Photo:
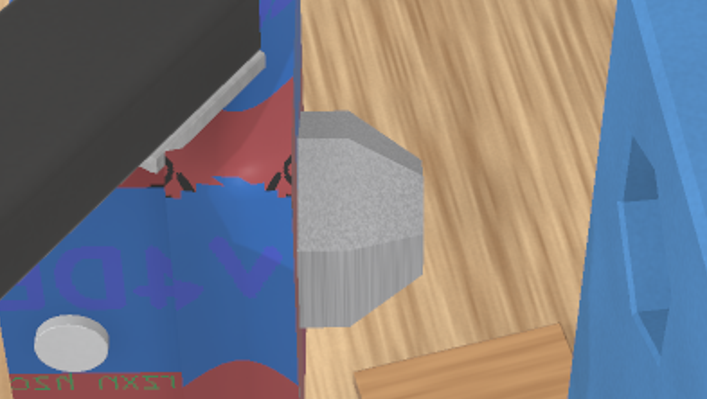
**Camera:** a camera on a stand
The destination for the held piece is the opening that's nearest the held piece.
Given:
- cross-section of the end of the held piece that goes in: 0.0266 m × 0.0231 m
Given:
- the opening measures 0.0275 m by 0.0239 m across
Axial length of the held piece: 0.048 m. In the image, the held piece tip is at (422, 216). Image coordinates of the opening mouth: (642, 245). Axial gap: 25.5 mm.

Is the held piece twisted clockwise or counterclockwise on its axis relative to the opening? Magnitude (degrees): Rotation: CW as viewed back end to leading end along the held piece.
Counterclockwise, 6°
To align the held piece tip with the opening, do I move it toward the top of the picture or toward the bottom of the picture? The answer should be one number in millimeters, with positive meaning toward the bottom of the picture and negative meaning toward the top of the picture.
+6
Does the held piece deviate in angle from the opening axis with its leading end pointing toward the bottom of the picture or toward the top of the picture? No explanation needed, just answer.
Down
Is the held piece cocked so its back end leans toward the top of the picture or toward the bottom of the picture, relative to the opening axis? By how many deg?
Up, 5°
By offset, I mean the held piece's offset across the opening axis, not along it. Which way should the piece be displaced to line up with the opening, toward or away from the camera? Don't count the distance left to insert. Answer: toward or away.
toward
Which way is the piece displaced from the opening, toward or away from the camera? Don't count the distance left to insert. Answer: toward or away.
away
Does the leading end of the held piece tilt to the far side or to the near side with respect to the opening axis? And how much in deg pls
Near side, 4°
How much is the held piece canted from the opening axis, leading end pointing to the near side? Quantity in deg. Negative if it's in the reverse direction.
+4
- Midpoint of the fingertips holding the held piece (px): (208, 200)
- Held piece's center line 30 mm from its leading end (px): (171, 218)
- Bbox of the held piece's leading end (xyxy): [420, 162, 423, 272]
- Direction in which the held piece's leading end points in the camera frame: [1.00, 0.00, 0.05]
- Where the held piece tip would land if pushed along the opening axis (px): (629, 196)
